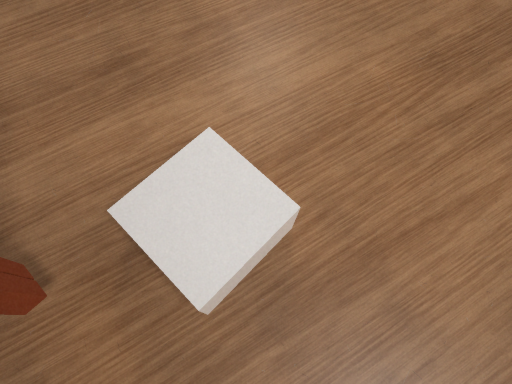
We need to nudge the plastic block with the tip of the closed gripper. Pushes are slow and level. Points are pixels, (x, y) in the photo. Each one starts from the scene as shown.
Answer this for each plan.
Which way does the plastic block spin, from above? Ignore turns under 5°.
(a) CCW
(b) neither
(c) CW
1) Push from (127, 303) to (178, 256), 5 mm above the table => b
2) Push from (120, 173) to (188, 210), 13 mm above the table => b
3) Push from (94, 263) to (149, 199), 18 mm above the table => c
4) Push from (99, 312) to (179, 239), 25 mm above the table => b
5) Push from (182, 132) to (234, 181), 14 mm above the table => c
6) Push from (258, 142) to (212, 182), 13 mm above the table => a
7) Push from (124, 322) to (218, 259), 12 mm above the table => a
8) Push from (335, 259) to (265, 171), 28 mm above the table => a
